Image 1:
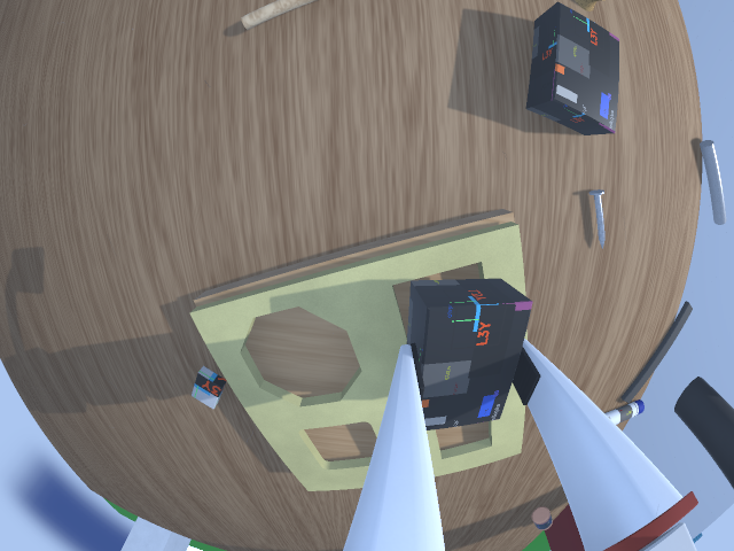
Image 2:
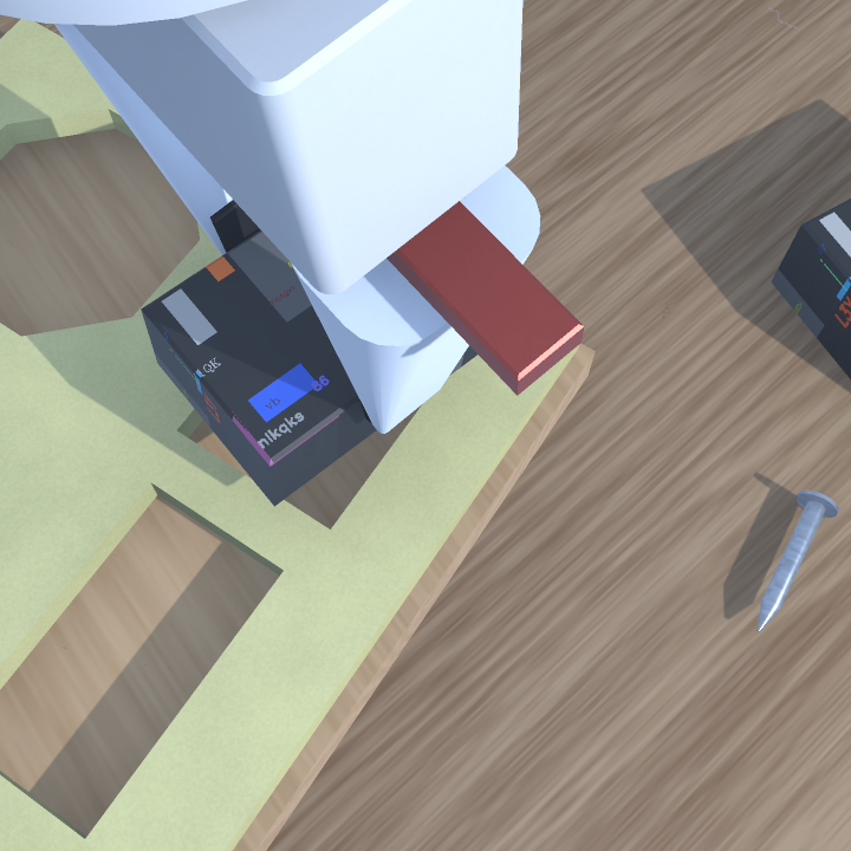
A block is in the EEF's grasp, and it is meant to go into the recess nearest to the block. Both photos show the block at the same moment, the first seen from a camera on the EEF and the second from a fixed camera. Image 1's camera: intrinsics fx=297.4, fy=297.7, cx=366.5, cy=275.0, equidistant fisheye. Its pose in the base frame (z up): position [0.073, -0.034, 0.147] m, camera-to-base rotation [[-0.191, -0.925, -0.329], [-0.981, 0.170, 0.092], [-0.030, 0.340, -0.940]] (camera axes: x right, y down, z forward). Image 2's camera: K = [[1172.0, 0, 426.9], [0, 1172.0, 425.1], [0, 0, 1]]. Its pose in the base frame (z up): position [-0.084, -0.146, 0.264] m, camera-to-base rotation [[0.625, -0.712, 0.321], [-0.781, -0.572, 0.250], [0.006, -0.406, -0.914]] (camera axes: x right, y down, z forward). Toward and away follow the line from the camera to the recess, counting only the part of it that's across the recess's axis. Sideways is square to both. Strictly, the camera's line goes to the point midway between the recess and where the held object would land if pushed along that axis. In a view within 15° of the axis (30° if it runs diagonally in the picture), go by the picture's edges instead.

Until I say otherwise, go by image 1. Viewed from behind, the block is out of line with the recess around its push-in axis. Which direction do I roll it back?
Counterclockwise
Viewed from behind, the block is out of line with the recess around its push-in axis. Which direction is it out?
Clockwise
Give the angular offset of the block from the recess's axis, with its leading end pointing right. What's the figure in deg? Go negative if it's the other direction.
-5.6
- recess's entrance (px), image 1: (448, 329)
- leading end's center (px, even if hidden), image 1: (450, 339)
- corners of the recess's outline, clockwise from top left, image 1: (392, 285), (481, 261), (493, 363), (418, 383)
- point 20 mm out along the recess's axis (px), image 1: (458, 352)
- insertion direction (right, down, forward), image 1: [0.03, -0.34, 0.94]
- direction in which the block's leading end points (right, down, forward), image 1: [-0.06, -0.31, 0.95]
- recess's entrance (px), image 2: (330, 378)
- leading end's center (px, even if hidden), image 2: (323, 358)
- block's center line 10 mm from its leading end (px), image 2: (323, 339)
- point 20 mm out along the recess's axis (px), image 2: (324, 336)
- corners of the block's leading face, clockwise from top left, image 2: (163, 365), (367, 227), (478, 351), (275, 502)
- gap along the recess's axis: 8.6 mm
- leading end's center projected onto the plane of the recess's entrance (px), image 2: (326, 375)
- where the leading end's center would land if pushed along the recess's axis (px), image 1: (446, 329)
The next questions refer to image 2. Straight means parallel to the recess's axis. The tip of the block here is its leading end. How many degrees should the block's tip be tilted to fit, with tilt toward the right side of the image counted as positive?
4.1°
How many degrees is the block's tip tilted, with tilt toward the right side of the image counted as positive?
-4.1°
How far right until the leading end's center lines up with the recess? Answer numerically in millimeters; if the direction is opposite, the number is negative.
0.9
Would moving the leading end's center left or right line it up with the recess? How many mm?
0.9 mm right
